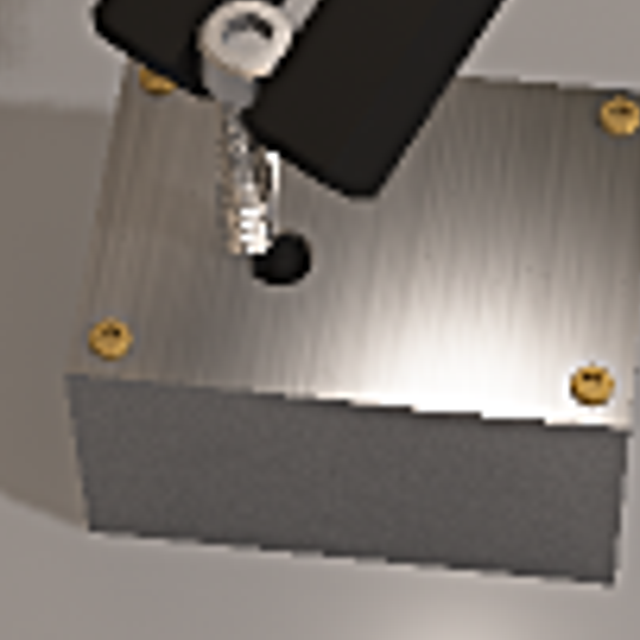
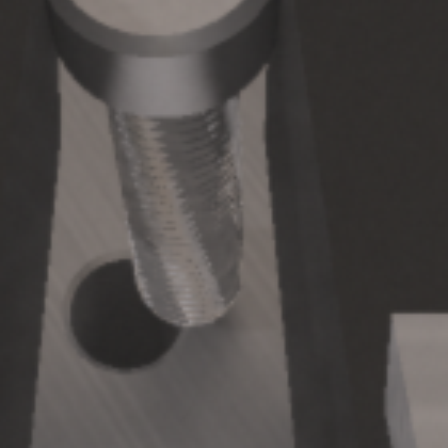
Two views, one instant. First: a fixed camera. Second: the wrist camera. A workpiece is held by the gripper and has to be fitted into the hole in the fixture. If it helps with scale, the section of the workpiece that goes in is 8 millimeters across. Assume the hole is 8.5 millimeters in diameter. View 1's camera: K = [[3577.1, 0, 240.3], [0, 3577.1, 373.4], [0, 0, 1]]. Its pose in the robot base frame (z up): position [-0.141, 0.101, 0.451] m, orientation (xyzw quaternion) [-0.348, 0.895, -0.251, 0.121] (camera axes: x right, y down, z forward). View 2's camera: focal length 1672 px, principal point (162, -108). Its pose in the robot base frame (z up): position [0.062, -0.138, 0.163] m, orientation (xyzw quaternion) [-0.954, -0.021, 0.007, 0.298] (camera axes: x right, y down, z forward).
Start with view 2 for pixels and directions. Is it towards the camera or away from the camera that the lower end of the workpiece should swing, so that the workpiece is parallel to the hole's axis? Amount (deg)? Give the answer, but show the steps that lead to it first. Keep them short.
Lower end at (189, 275)
30 mm back along its center line: (172, 85)
If it were straight, that would be at (196, 79)
The difference has a component of 5.5 px towards the camera
At about 15.3 px/mm, that's 5.5 / 15.3 = 0.4 mm
Its rear end leans asin(0.4 / 30) = 1° that way, so its lower end points away from the camera
Final answer: Towards, 1°
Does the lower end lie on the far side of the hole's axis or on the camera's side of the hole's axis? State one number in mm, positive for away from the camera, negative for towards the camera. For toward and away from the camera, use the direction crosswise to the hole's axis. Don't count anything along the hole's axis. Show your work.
View 2: lower end at (189, 275), hole at (126, 310)
View 1: lower end at (246, 232), hole at (280, 257)
Let g be the gap along the axis, d the offset away from view 2's camera, and s the offset to the right in view 2
s ≈ 4.7 mm
In view 2 it looks 2.2 mm out along the axis: 0.35 g + 0.93 d - 0.05 s = 2.2
In view 1 it looks 3.6 mm out along the axis: 0.56 g - 0.61 d + 0.56 s = 3.6
Solving: g = 3.2 mm, d = 1.4 mm
Final answer: 1.4
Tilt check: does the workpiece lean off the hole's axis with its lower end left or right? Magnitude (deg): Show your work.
Lower end at (189, 275)
30 mm back along its center line: (172, 85)
If it were straight, that would be at (196, 79)
The difference has a component of 24.4 px left
At about 17.24 px/mm, that's 24.4 / 17.24 = 1.4 mm
Its rear end leans asin(1.4 / 30) = 3° that way, so its lower end points right
Final answer: Right, 3°
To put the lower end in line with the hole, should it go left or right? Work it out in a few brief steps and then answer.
Lower end at (189, 275), hole at (126, 310)
Gap along the axis ≈ 3.3 mm
Pushed straight in, it lands at (189, 292)
Its miss has a component of 62.8 px right
Scale that way ≈ 13.48 px/mm
Offset = 62.8 / 13.48 = 4.7 mm
Final answer: Left
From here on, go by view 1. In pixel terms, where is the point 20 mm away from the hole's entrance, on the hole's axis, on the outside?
(275, 172)
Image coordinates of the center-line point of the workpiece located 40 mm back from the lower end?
(247, 60)
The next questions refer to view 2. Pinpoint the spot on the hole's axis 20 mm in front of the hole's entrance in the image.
(120, 197)
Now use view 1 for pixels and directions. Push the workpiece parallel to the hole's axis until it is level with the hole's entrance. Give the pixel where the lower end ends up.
(247, 246)
